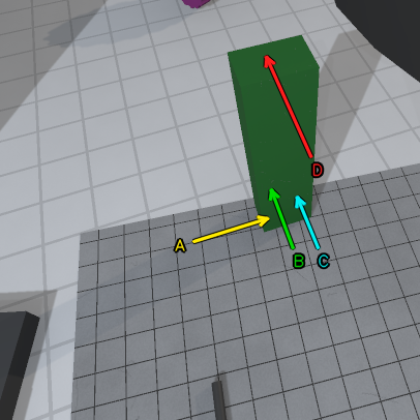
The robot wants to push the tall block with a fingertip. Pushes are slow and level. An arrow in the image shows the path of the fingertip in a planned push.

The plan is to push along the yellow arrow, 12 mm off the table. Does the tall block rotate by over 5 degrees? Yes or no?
Yes
